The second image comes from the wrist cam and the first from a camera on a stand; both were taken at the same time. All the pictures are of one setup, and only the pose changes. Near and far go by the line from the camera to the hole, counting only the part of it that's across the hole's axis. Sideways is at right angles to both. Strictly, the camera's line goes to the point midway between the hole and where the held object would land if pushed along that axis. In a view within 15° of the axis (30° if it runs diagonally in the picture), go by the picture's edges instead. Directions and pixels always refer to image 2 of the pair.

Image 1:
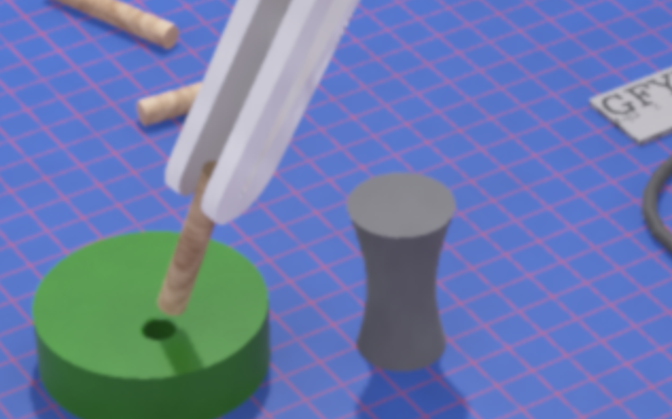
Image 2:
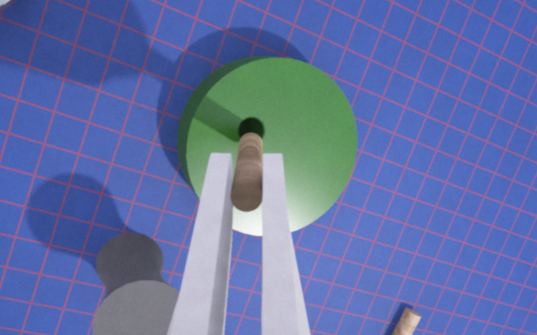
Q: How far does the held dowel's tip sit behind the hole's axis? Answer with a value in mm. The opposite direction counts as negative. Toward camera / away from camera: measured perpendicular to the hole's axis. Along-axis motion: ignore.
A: -0.3
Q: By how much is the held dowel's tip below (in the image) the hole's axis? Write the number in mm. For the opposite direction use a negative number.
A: 3.7
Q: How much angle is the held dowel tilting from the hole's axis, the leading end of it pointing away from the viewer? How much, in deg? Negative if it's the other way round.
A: 14
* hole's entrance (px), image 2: (251, 130)

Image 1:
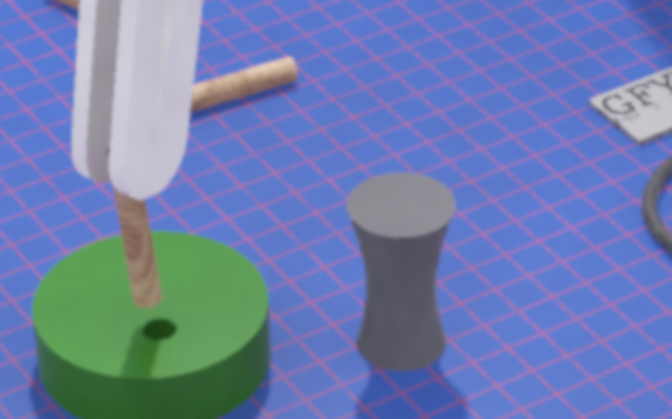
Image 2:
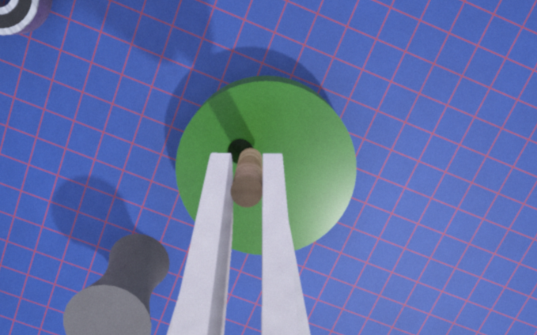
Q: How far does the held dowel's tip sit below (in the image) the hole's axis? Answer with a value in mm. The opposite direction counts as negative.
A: 0.6
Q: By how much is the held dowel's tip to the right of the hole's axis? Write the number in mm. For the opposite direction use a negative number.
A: 3.5
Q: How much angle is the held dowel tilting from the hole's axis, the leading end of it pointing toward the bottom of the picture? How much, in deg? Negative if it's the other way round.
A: 6
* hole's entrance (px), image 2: (240, 151)

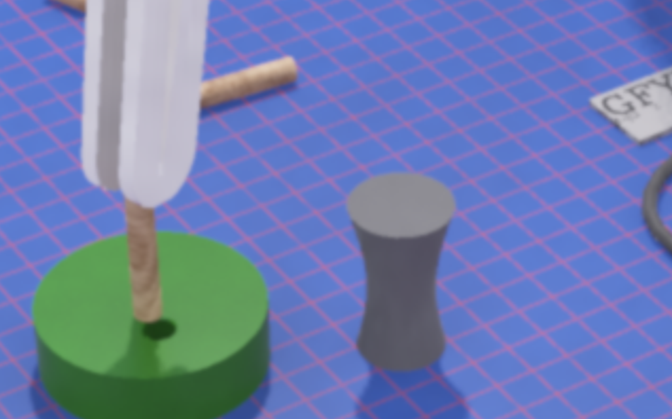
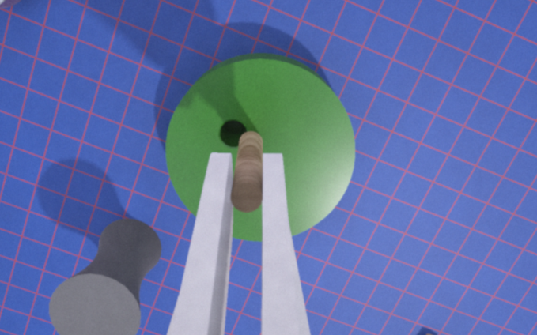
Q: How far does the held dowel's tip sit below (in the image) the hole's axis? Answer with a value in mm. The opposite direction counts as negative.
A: 2.5
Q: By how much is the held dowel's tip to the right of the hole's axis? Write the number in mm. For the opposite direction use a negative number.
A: 5.5
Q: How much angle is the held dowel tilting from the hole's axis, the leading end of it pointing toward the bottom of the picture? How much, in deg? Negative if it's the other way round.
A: 0
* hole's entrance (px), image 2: (233, 134)

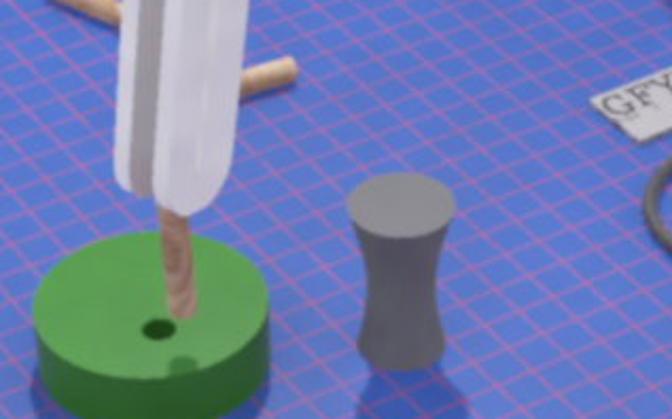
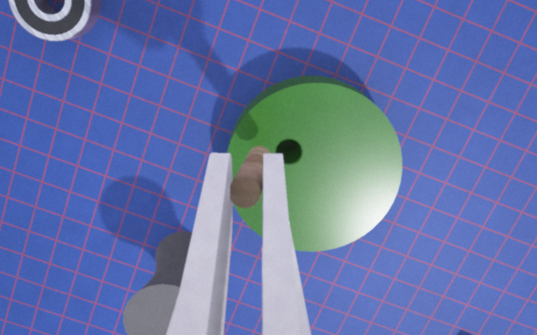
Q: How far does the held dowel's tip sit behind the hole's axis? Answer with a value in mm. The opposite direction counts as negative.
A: -2.3
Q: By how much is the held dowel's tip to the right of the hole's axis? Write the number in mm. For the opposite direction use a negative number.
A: -9.5
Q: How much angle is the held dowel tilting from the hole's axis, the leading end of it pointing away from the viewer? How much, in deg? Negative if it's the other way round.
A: 7
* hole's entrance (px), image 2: (288, 152)
